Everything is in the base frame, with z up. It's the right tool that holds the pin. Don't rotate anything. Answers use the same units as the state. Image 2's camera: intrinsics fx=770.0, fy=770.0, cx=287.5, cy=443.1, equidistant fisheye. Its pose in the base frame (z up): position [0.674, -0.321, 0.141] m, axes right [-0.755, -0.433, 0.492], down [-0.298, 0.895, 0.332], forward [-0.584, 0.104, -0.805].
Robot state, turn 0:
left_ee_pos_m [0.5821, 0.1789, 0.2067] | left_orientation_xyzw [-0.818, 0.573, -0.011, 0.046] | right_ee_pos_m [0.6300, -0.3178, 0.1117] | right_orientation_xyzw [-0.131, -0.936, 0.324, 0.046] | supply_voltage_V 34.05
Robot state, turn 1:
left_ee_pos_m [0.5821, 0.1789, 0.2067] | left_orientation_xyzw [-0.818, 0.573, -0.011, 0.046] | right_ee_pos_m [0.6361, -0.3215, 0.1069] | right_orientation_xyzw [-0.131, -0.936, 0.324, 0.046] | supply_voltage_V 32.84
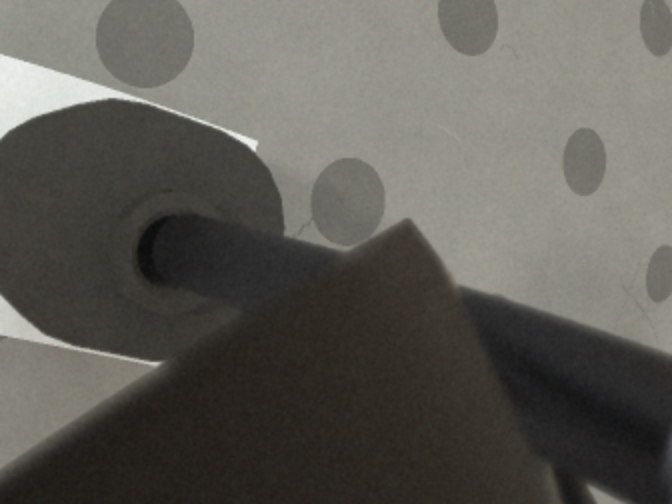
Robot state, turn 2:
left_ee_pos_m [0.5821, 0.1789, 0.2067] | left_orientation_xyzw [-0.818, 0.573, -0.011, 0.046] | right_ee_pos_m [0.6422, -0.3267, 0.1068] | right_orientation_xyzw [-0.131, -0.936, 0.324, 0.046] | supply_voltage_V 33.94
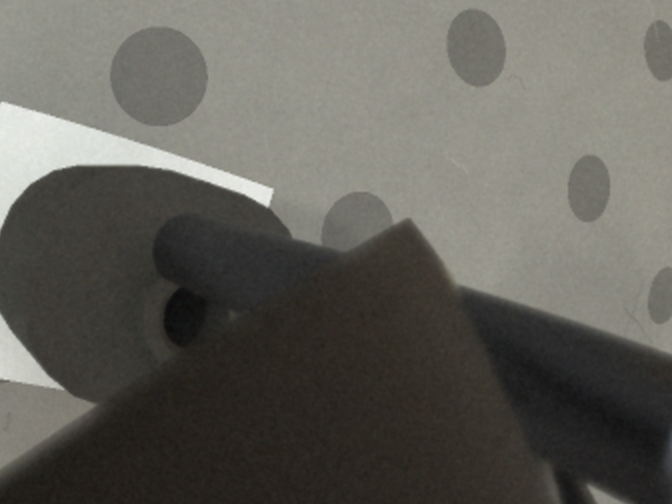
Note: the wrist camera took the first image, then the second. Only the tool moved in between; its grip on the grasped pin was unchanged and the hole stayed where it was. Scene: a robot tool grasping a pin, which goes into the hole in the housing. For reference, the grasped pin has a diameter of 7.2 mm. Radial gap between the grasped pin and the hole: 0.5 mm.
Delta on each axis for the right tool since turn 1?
[0.0061, -0.0052, -0.0001]

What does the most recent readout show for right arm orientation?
[-0.131, -0.936, 0.324, 0.046]

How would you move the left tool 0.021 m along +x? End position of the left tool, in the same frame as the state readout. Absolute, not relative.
[0.6031, 0.1789, 0.2067]
